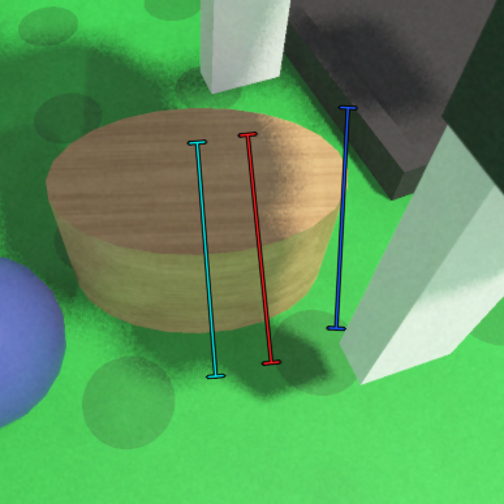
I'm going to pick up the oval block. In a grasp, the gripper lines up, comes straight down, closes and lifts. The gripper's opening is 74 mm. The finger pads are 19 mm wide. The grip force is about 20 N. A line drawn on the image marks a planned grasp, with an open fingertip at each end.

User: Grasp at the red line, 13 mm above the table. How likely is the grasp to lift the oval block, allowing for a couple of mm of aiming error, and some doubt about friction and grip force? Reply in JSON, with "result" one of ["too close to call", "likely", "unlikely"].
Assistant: {"result": "likely"}
